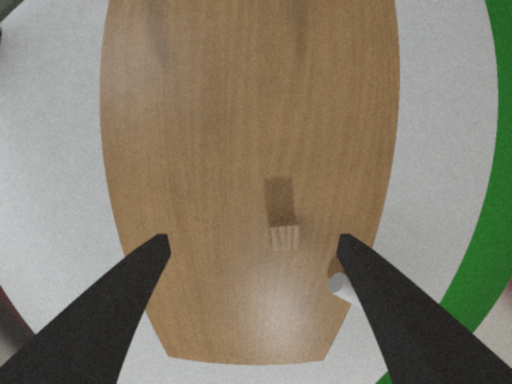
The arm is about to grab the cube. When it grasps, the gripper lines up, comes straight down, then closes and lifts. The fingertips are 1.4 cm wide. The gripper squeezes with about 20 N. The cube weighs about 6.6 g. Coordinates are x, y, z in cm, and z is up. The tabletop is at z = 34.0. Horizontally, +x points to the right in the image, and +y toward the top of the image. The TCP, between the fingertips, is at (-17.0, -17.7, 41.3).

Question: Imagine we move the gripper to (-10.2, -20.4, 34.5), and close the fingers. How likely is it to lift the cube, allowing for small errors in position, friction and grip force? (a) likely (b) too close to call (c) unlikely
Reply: c
